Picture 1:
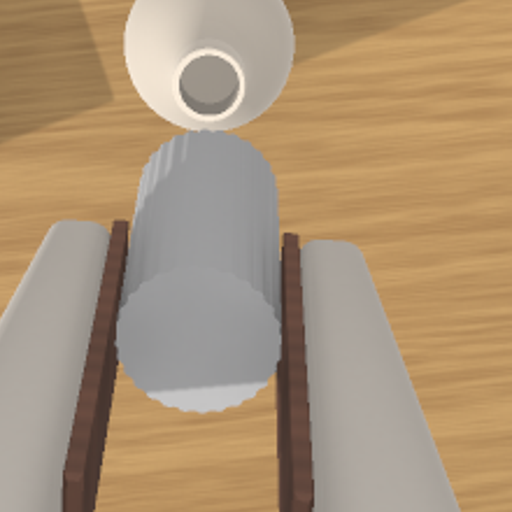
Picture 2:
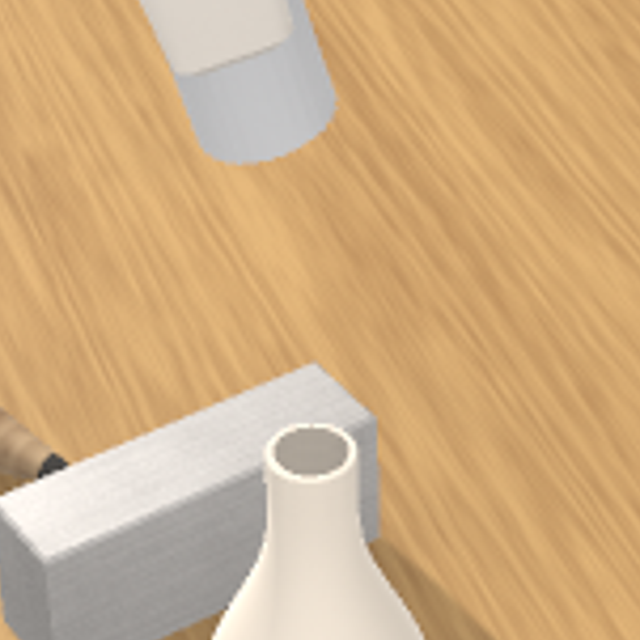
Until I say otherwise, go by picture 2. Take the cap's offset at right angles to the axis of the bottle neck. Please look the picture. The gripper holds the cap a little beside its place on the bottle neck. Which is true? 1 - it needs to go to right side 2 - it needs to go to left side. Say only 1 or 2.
1
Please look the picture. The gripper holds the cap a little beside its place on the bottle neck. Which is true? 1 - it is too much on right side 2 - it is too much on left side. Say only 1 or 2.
2
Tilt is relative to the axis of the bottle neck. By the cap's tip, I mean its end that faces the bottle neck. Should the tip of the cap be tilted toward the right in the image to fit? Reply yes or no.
no
